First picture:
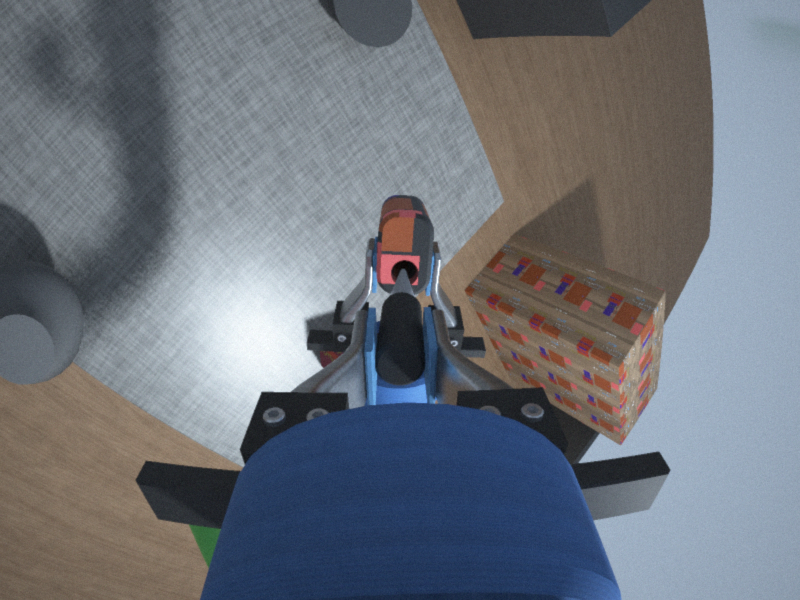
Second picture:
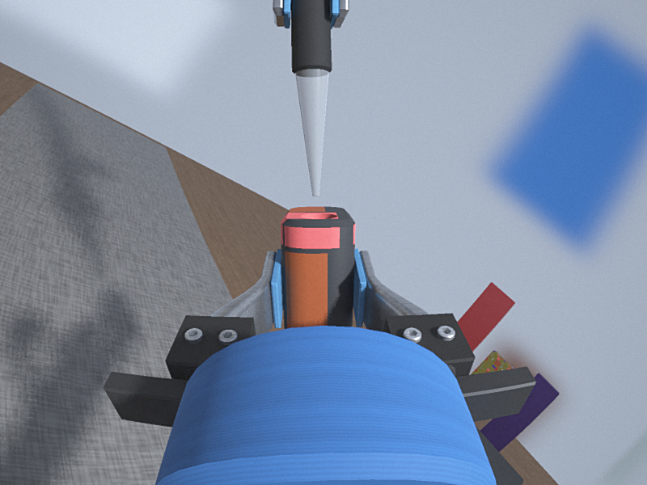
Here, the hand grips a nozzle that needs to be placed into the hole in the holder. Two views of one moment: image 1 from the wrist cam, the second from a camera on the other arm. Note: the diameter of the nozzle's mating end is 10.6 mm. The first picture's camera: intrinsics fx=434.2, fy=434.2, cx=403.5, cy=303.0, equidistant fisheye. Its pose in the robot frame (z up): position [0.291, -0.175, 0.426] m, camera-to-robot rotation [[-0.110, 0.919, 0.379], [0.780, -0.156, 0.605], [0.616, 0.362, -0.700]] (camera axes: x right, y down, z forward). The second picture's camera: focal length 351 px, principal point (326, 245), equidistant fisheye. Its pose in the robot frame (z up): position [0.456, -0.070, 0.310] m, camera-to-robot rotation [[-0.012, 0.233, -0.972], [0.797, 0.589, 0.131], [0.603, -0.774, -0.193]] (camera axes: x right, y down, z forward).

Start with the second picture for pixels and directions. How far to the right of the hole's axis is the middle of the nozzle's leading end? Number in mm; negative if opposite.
-1.0
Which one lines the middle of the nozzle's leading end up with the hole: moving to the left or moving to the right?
Right
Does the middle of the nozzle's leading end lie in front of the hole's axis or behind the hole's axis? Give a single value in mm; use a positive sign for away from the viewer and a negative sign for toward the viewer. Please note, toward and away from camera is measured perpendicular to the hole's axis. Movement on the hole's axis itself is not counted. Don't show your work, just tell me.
2.8
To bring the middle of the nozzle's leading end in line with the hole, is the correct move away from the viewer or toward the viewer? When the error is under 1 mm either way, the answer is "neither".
Toward
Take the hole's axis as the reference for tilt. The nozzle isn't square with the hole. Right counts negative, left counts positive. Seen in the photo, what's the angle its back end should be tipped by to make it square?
-2°
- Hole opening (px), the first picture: (404, 273)
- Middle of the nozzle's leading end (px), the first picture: (403, 271)
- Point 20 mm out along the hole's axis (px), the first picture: (405, 290)
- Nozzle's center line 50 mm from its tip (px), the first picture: (401, 323)
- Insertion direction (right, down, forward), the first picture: [-0.02, -0.38, 0.92]
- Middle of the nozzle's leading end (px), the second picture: (315, 195)
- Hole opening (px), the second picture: (318, 216)
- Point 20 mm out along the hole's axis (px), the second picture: (318, 151)
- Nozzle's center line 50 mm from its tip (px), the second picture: (311, 43)
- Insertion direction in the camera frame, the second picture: [0.00, 0.97, 0.23]
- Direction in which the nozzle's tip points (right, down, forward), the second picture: [0.03, 0.97, 0.23]
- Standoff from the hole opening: 6.1 mm
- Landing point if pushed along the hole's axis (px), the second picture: (315, 214)
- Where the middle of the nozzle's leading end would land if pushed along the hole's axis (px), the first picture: (402, 266)
